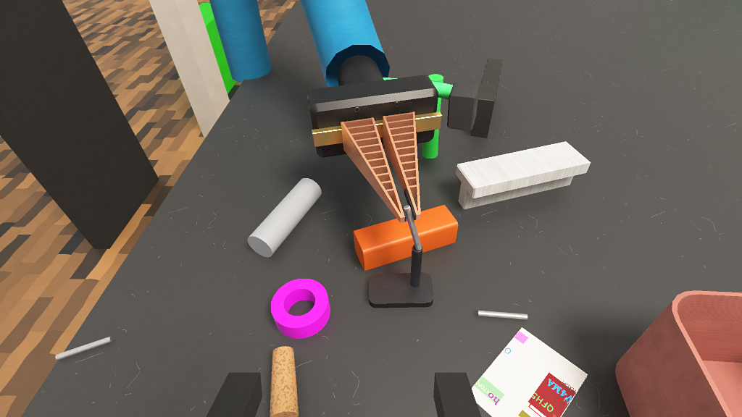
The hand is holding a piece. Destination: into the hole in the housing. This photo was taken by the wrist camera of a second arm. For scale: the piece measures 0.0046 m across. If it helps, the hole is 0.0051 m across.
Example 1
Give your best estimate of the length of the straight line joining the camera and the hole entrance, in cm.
28.9 cm

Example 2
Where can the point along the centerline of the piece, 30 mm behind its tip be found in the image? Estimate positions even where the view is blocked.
[409, 215]

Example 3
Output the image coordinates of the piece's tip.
[419, 248]

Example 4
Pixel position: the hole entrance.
[417, 247]

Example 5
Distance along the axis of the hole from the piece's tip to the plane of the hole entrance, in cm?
0.29 cm

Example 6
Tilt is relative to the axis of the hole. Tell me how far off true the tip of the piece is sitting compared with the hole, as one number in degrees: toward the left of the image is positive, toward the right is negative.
-16°

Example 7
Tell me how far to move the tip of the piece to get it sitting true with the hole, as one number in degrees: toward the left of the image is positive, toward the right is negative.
16°

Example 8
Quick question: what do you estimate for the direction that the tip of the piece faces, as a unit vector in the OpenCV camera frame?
[0.29, 0.82, 0.49]

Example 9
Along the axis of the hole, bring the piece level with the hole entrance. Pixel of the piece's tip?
[418, 251]

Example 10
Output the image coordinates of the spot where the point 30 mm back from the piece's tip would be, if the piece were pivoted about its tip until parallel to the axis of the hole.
[420, 219]

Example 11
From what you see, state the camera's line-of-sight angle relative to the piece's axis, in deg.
53 deg

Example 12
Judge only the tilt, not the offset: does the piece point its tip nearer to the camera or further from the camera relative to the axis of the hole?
nearer

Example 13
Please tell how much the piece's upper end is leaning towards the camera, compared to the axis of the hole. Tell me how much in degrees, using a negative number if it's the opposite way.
-11

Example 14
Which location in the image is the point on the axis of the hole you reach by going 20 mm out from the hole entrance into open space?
[418, 229]

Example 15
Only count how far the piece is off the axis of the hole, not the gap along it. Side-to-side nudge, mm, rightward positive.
-1.3 mm

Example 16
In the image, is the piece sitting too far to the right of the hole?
Yes

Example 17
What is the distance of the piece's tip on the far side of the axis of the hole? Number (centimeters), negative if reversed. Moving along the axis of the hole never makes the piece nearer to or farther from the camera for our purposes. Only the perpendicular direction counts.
-0.34

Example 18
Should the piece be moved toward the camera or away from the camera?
away from the camera
